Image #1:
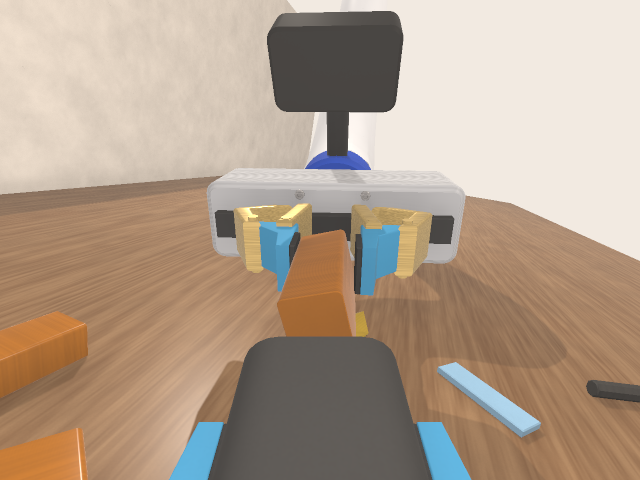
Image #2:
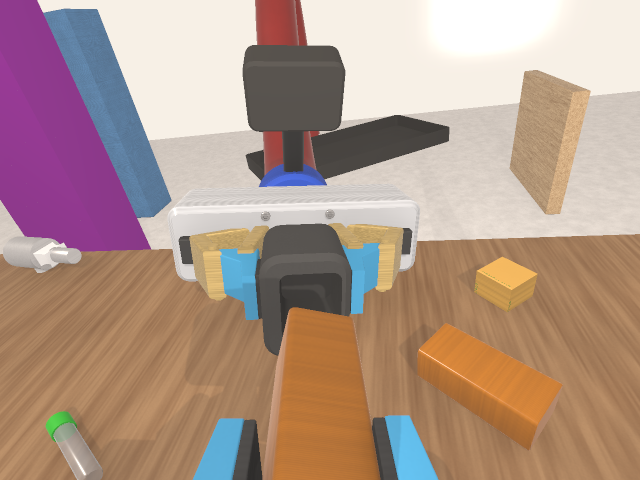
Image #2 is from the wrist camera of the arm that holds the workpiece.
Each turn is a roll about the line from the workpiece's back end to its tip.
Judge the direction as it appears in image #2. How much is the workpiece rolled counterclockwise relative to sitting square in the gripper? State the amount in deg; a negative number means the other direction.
-13
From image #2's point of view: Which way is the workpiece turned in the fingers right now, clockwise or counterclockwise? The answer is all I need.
clockwise
